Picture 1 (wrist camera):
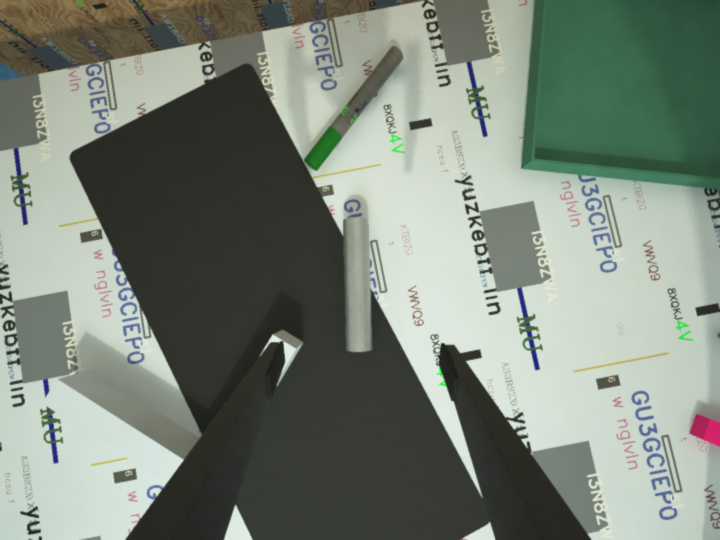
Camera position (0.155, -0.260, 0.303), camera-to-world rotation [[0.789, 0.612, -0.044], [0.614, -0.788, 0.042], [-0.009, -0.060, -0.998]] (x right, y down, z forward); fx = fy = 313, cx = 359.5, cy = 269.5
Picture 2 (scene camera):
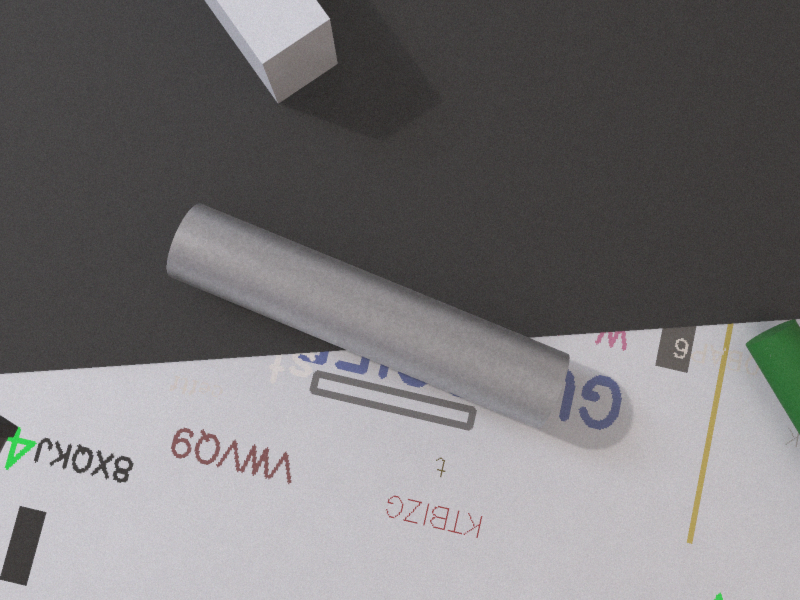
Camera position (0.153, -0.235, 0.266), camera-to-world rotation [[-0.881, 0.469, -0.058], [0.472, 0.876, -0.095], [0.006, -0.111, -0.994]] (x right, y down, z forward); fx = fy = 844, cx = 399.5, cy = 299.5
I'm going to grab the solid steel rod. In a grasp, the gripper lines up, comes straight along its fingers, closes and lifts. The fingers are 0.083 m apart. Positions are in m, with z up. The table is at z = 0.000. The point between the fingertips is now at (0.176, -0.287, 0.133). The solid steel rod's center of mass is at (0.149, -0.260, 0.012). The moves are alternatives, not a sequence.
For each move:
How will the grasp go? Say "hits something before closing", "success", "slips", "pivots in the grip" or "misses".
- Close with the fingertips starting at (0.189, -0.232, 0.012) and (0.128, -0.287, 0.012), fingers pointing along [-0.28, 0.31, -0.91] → success
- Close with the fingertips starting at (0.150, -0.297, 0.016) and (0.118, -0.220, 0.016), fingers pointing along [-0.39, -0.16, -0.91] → hits something before closing
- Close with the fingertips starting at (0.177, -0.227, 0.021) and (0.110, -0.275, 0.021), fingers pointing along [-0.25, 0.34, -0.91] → slips
